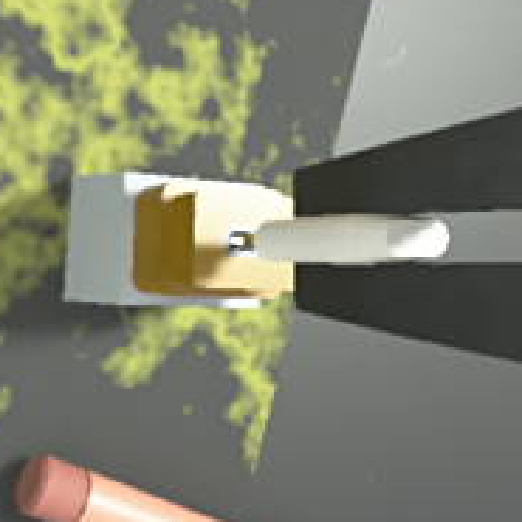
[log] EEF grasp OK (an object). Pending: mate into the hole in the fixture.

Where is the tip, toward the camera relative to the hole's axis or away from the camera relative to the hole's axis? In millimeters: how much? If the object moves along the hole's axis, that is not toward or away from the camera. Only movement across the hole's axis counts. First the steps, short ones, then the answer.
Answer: Tip at (263, 240), hole at (250, 241)
Gap along the axis ≈ 6.6 mm
Pushed straight in, it lands at (240, 241)
Its miss has a component of 10.3 px toward the camera
Scale that way ≈ 5.14 px/mm
Offset = 10.3 / 5.14 = 2.0 mm
Answer: toward, 2.0 mm
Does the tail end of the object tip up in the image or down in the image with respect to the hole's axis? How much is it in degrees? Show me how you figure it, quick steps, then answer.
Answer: Tip at (263, 240)
30 mm back along its center line: (398, 238)
If it were straight, that would be at (400, 237)
The difference has a component of 0.6 px down in the image
At about 8.04 px/mm, that's 0.6 / 8.04 = 0.1 mm
Its tail end leans asin(0.1 / 30) = 0° that way
Answer: 0 degrees
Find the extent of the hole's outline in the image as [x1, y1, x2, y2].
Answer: [228, 231, 273, 251]
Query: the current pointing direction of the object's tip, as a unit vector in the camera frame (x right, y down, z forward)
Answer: [-0.42, -0.01, 0.91]
